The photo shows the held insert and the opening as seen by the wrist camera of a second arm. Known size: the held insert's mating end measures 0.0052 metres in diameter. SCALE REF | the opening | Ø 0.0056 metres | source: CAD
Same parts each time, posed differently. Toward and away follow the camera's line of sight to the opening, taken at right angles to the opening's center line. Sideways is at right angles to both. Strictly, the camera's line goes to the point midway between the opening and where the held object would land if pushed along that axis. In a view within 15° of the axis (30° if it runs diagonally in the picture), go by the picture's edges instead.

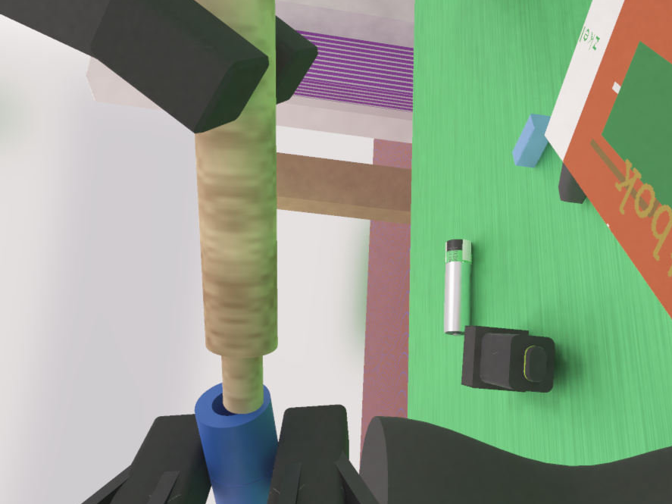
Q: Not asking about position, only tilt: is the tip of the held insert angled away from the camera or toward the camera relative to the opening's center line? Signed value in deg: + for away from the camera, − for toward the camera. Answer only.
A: -2

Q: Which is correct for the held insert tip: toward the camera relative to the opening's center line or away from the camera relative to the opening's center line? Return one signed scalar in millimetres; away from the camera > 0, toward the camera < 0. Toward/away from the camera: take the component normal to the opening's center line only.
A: -1.3
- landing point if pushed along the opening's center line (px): (244, 405)

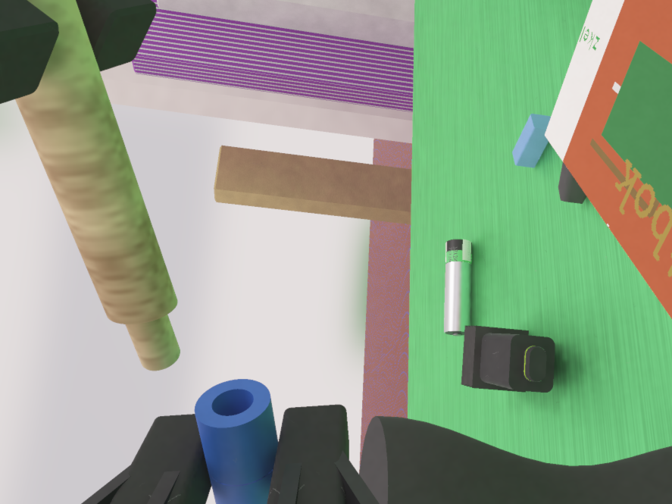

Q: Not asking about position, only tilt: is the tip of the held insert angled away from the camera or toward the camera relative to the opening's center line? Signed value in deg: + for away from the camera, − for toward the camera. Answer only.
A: 7

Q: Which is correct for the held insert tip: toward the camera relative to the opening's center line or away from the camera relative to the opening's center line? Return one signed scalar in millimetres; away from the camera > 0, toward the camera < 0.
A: 5.7
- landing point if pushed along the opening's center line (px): (170, 393)

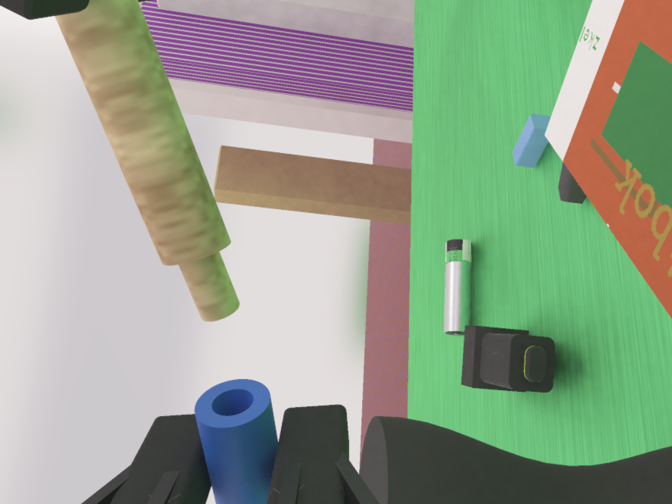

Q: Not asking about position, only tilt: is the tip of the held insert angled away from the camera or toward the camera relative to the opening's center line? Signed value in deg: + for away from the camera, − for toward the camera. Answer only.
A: -7

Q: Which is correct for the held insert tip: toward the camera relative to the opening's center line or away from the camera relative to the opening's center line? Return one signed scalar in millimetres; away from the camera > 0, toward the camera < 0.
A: 2.6
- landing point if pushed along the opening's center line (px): (236, 389)
